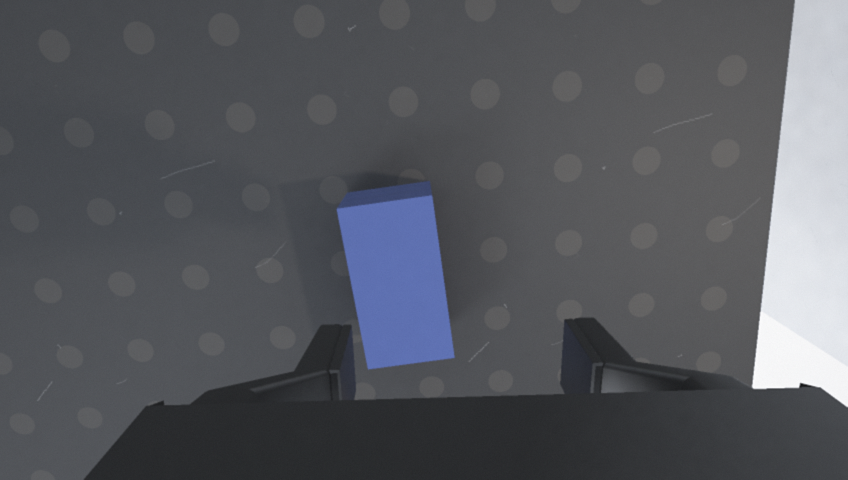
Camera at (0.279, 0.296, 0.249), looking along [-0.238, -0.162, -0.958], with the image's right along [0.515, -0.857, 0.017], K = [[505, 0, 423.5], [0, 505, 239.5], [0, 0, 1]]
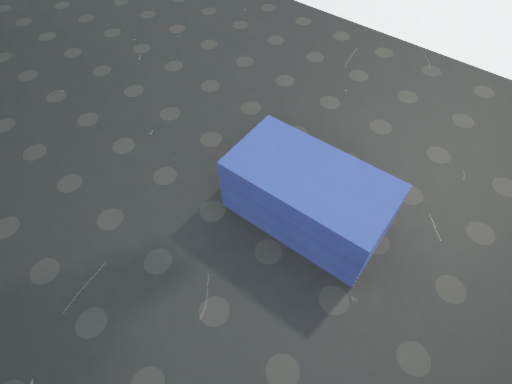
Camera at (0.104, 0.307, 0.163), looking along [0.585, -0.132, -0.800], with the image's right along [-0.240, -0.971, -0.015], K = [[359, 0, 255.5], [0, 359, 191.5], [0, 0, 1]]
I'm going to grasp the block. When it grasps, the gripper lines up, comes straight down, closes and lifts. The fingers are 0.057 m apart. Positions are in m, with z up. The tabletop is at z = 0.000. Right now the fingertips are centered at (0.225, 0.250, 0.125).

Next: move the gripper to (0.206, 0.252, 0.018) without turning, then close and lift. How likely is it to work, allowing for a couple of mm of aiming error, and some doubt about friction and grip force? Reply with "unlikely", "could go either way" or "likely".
could go either way

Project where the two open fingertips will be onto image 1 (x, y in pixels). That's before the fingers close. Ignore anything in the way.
(356, 272) and (473, 269)

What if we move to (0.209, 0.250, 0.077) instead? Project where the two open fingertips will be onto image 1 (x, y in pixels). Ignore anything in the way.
(348, 324) and (501, 320)

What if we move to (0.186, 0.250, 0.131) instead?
(285, 473) and (487, 467)

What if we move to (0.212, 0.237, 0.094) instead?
(378, 357) and (543, 353)
